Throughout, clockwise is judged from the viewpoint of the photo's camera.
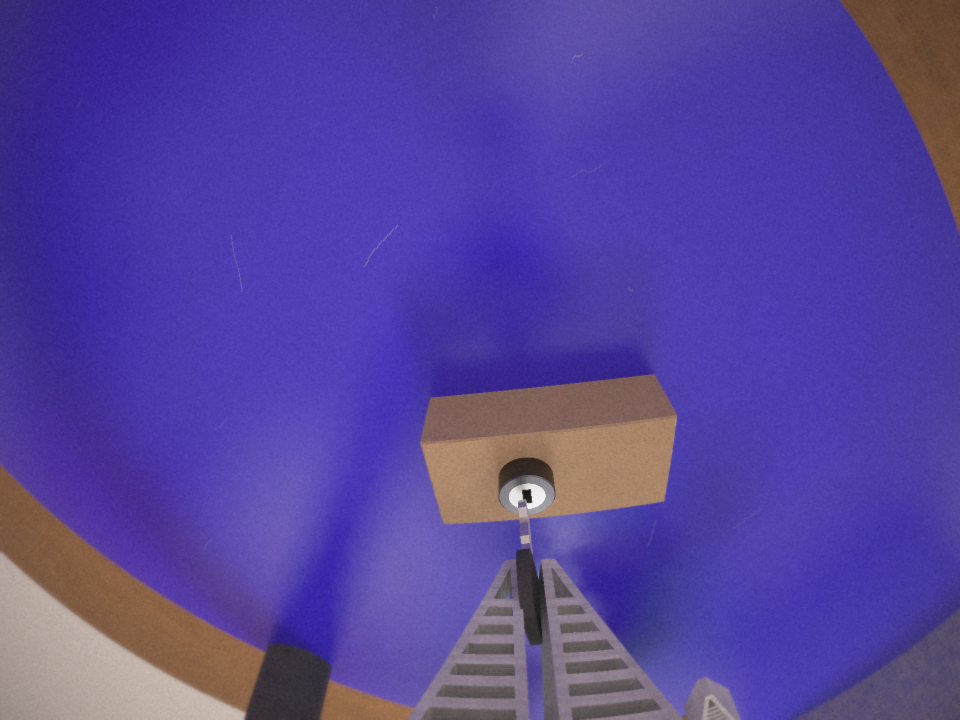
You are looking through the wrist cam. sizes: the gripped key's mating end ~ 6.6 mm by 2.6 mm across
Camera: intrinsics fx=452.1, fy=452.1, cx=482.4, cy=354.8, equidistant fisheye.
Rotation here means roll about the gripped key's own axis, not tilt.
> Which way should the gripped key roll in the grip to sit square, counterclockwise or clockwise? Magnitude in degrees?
Clockwise, 13°
